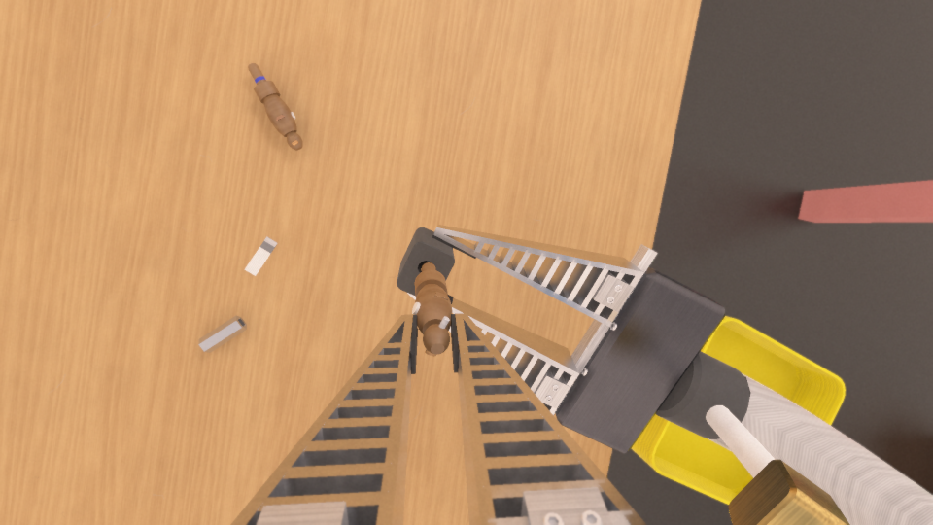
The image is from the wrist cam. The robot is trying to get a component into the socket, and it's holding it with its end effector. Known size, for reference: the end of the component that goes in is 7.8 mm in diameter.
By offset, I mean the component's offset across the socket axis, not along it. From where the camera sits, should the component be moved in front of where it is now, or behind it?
behind

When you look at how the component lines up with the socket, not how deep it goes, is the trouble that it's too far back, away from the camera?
No

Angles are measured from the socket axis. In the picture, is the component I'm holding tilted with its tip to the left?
Yes

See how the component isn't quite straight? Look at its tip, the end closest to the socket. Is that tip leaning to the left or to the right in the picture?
Left

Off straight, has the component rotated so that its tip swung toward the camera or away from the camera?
Toward the camera

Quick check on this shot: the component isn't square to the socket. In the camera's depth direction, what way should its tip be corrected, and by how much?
Away from the camera, 10°

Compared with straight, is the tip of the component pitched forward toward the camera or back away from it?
The tip is pitched forward toward the camera.

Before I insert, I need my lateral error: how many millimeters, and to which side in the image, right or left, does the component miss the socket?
1 mm, right

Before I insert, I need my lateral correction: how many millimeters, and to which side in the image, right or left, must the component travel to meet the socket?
1 mm, left
